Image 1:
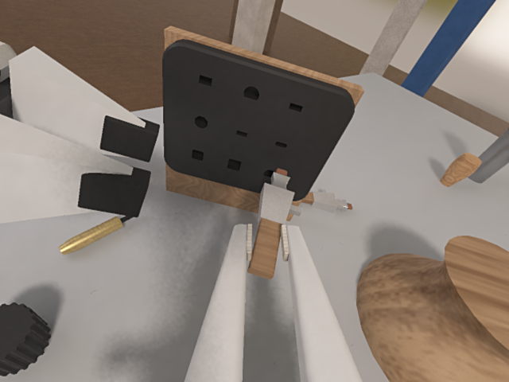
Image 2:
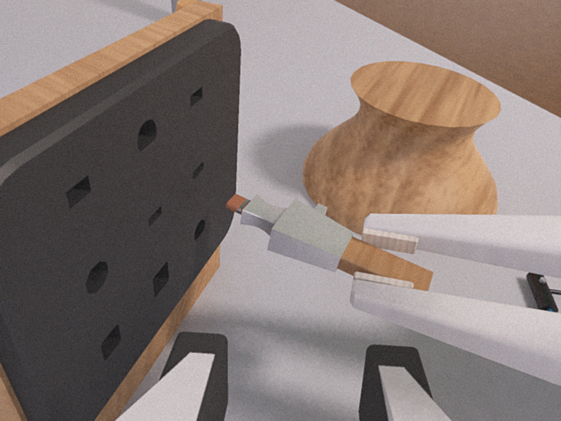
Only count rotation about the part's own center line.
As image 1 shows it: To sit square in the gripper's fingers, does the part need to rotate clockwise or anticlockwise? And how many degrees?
12° anticlockwise
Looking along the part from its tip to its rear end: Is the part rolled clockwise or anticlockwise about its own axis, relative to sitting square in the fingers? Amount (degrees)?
12° anticlockwise
